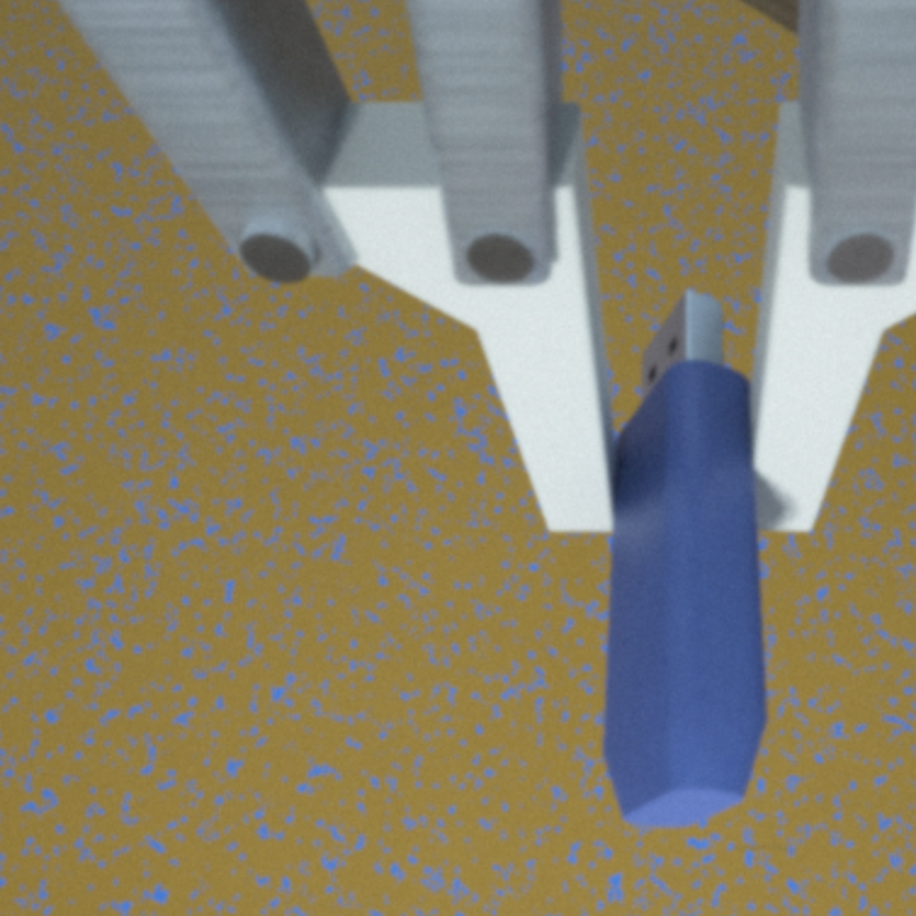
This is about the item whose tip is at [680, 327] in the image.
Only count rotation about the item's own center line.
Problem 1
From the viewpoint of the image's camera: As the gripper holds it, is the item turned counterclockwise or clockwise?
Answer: Clockwise
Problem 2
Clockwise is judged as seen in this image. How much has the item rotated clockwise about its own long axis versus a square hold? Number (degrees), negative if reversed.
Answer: 26
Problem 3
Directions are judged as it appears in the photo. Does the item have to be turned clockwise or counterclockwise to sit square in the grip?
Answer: Counterclockwise
